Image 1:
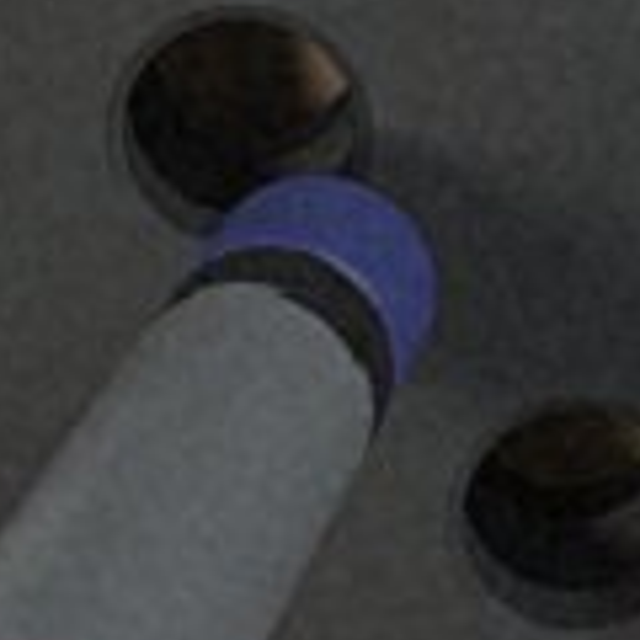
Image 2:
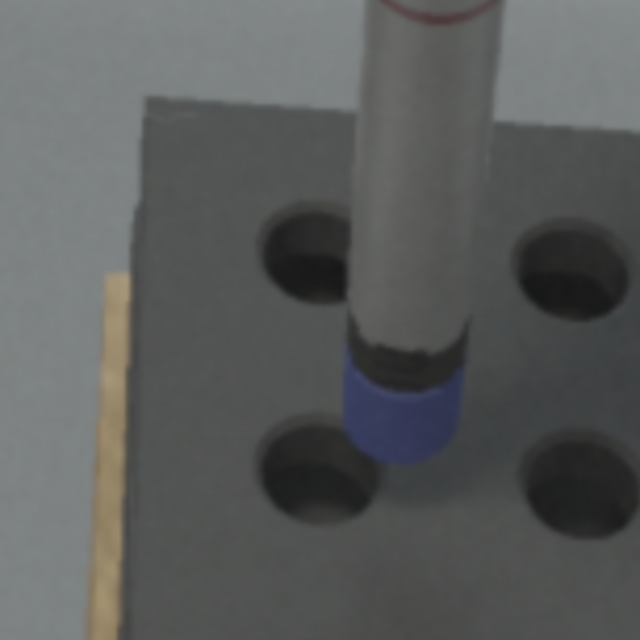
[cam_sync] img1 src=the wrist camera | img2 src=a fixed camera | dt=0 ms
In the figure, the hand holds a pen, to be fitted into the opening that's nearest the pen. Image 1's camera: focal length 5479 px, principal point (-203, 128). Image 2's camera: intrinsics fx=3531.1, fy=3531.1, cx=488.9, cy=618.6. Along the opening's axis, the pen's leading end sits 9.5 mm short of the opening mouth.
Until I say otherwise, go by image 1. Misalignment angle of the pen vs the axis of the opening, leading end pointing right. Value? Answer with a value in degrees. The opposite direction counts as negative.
7.6
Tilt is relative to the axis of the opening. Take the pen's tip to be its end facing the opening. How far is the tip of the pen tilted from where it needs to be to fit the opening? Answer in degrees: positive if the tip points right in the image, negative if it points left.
+7.6°
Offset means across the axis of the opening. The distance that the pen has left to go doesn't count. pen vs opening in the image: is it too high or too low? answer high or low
low
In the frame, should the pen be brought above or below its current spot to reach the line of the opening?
Above
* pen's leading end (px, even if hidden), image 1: (322, 284)
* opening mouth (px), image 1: (238, 136)
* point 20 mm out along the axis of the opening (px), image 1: (223, 237)
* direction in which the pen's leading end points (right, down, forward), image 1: [0.24, -0.22, 0.95]
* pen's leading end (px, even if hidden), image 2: (400, 417)
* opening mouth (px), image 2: (320, 469)
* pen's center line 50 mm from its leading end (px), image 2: (425, 119)
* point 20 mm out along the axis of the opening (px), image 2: (344, 348)
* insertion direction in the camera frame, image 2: [-0.15, 0.50, 0.85]
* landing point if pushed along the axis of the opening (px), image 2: (387, 473)
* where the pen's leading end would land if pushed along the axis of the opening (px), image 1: (325, 234)
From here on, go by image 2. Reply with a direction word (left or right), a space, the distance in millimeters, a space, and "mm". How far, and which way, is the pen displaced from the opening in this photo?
right 6.2 mm
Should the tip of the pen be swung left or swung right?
It should be swung left.
